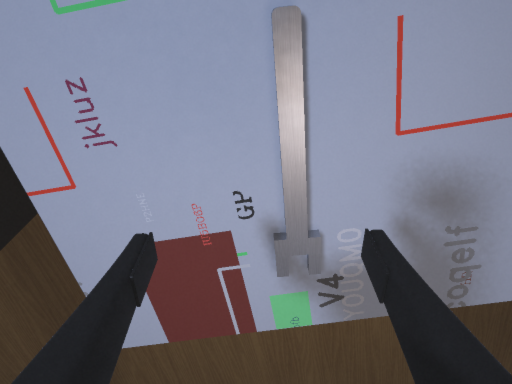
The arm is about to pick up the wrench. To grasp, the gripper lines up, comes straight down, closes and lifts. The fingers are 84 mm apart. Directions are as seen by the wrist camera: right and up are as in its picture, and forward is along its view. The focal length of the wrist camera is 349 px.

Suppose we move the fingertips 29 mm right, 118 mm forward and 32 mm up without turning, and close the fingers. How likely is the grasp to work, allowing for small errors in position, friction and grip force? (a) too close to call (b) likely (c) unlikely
b

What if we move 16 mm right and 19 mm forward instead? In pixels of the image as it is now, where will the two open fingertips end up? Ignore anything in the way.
[201, 239] and [385, 236]

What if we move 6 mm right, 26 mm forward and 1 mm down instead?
[182, 239] and [358, 237]

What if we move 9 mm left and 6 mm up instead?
[133, 229] and [341, 226]

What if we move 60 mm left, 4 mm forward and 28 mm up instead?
[15, 176] and [215, 172]

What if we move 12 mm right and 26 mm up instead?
[185, 182] and [393, 179]

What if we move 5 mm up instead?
[154, 232] and [361, 229]

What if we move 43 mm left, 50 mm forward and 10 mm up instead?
[102, 212] and [255, 210]
